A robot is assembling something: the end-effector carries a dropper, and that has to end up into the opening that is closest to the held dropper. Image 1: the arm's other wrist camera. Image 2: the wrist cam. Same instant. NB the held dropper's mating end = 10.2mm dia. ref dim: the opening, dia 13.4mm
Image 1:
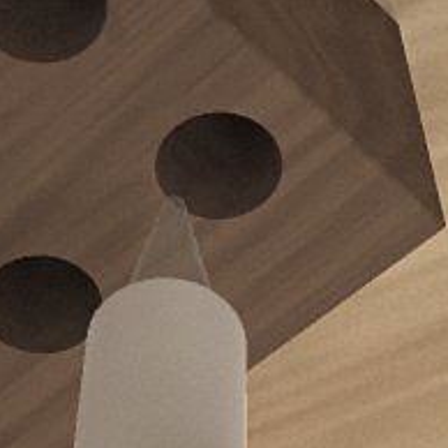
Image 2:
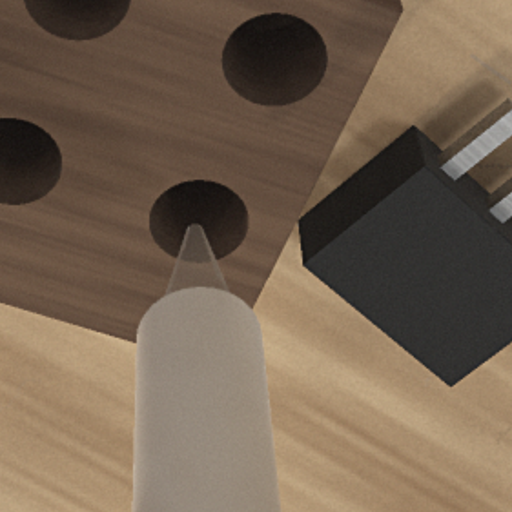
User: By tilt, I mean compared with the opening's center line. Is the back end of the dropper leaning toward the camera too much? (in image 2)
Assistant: Yes
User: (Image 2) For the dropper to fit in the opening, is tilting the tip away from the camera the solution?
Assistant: No
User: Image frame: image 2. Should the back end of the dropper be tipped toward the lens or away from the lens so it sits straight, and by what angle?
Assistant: Away from the lens, 3°
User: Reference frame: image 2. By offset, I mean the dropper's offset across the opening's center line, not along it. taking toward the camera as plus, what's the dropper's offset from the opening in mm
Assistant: +4.9 mm
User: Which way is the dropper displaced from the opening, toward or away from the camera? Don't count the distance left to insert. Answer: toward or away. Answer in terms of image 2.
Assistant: toward
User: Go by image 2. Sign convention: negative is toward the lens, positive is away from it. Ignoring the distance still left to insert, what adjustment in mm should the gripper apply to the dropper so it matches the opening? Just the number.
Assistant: 4.9
